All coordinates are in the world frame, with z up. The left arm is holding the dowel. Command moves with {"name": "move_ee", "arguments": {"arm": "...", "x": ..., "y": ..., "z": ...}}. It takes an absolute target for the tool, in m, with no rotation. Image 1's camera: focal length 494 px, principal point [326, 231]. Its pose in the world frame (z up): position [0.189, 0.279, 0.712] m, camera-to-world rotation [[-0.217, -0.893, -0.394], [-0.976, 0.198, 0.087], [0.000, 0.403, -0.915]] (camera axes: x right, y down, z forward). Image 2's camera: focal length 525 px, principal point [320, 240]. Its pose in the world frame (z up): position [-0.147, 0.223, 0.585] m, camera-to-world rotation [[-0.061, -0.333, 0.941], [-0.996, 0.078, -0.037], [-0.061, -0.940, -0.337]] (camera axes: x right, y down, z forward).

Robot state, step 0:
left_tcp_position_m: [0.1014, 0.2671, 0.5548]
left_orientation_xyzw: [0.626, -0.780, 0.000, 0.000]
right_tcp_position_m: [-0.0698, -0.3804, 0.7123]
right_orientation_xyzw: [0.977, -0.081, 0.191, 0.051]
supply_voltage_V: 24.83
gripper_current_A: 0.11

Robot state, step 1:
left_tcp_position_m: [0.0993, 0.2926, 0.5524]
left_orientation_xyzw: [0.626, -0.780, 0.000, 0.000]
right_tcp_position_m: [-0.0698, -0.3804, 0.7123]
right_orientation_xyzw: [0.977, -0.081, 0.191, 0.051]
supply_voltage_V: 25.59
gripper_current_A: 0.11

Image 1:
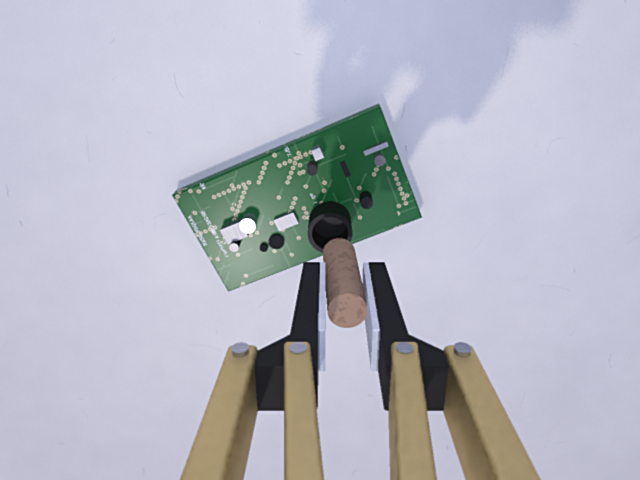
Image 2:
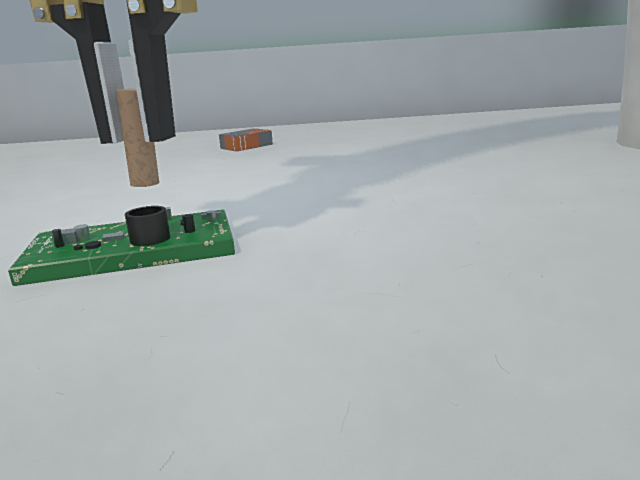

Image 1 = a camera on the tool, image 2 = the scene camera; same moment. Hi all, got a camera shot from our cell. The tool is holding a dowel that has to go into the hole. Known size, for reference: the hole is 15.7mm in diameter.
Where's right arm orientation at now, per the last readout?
[0.977, -0.081, 0.191, 0.051]
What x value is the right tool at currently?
-0.0698
